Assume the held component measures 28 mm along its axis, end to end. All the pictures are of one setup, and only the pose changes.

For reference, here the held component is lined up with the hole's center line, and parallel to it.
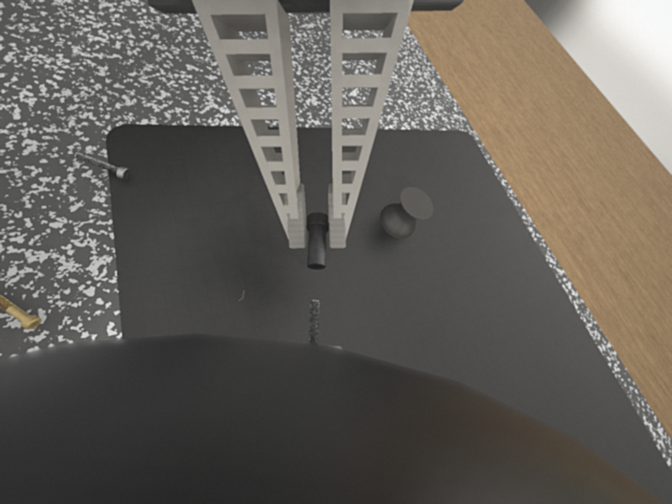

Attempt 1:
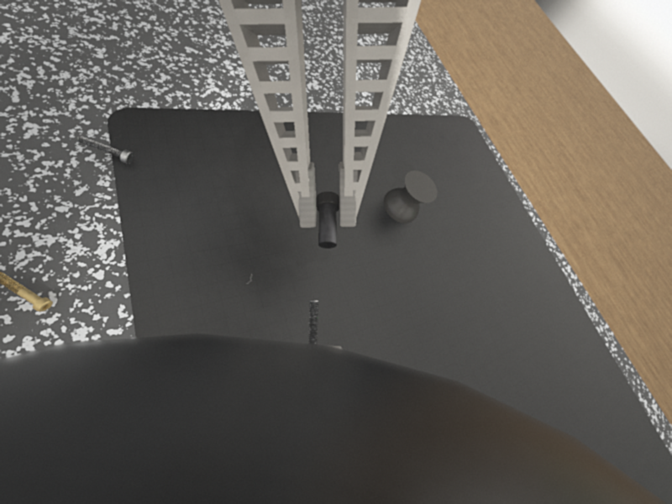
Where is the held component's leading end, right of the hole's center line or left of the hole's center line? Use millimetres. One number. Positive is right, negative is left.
-5.3
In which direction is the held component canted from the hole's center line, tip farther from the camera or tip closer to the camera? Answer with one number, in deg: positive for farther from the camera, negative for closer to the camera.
-4
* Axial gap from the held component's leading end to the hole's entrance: 24.4 mm

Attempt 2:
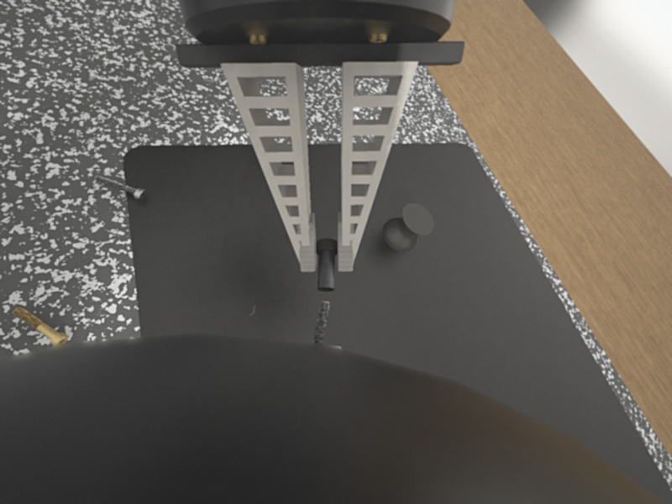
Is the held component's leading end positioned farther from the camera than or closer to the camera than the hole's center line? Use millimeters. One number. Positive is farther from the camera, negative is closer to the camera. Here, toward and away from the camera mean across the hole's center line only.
-10.9
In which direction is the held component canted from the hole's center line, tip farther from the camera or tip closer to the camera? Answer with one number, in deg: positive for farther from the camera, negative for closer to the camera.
+5
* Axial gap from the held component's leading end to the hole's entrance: 8.7 mm

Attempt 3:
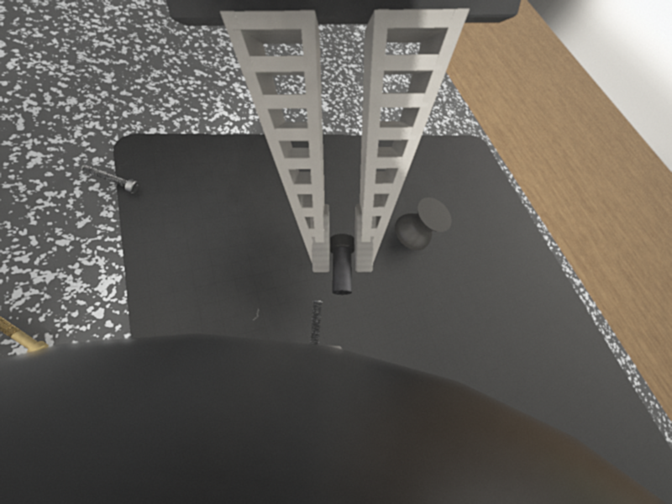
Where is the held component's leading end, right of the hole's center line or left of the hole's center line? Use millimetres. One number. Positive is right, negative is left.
-9.8
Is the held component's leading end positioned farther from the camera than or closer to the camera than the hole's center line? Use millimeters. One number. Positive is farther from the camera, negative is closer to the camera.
-0.2
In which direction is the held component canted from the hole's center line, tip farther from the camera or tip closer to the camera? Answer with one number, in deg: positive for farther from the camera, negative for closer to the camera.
-8
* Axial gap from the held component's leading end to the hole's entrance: 3.6 mm

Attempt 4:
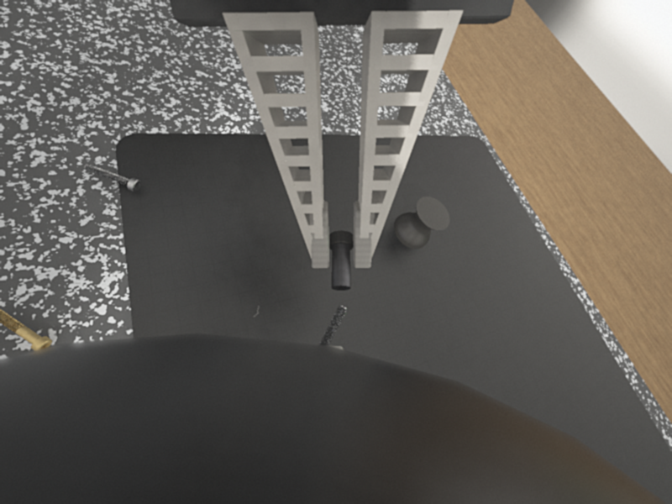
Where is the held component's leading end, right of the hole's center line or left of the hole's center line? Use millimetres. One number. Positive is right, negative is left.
+0.8
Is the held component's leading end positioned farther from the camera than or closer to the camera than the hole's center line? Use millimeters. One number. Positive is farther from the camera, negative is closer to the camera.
+1.6
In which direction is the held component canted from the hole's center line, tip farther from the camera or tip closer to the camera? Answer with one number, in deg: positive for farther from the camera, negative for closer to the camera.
+1
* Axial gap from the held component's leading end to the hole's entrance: 7.6 mm

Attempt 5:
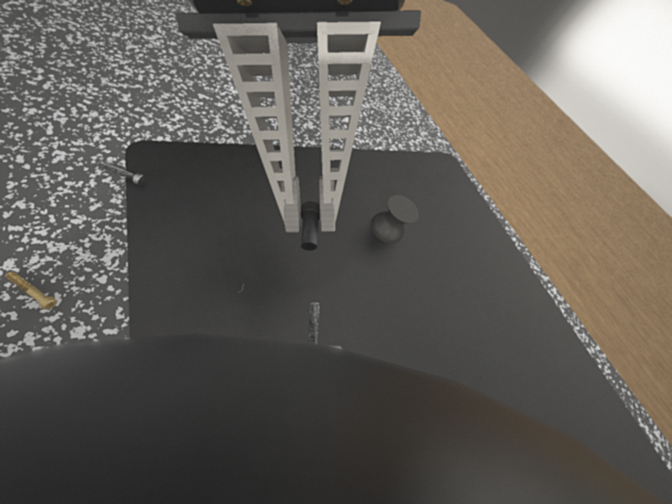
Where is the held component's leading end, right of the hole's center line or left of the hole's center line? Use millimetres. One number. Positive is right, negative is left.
+3.8
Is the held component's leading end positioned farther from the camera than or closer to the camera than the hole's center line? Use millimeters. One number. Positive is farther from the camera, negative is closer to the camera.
-1.5
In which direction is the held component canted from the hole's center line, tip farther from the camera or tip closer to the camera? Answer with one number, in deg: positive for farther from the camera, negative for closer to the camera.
+9
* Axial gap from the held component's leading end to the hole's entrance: 29.7 mm

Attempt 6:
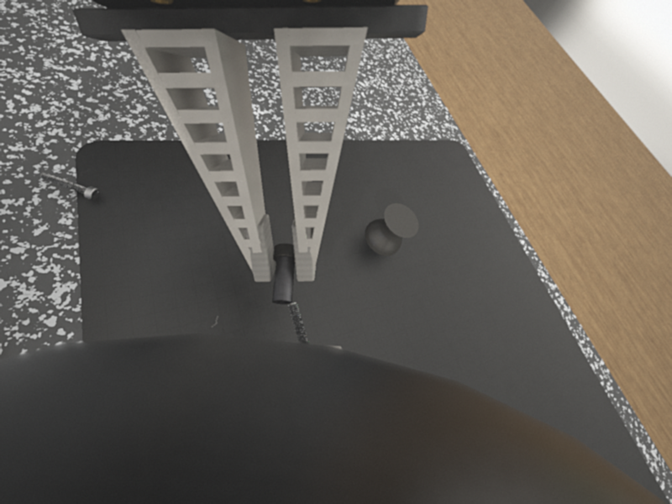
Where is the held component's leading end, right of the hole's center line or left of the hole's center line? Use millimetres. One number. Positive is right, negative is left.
+4.1
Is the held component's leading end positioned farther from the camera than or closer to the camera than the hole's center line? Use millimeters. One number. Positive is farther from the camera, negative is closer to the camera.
-0.9
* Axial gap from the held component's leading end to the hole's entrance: 0.8 mm

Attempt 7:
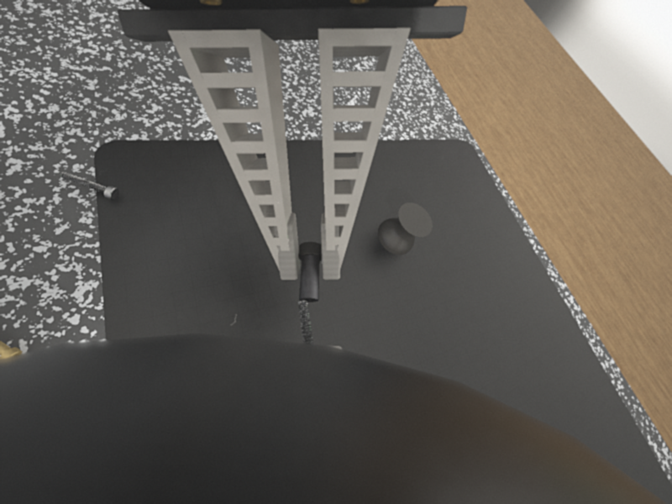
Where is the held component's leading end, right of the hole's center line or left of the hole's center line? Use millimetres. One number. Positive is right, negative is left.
-2.4
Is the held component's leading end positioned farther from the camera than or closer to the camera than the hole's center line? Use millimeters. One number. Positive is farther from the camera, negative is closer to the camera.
+0.3
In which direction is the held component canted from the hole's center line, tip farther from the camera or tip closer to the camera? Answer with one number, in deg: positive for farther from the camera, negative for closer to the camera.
+2
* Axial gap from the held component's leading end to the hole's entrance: 0.8 mm
